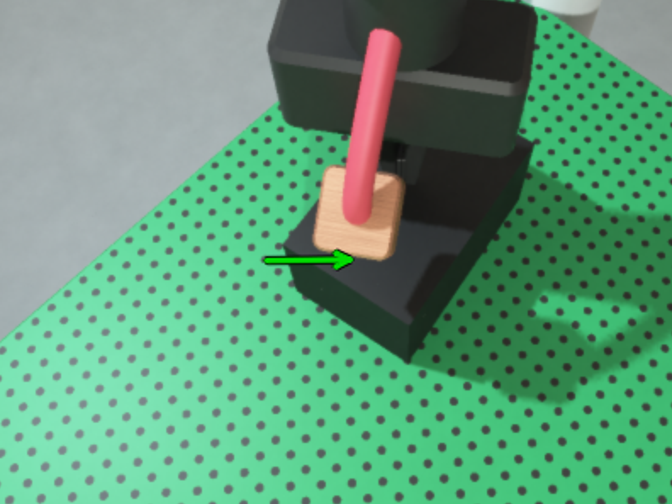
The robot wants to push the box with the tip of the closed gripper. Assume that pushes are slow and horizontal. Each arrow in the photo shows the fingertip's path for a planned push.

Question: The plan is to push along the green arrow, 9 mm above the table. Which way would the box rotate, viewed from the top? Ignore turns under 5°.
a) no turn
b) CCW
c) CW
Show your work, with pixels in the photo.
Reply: The push goes from [266, 260] to [349, 259].
In the photo, it goes mostly right.
The center of mass is at [411, 219]. Projected to the push's height, it's at [410, 238].
The push's line passes below the center of mass.
Pushing right, below the center of mass, turns it counterclockwise.
Answer: b
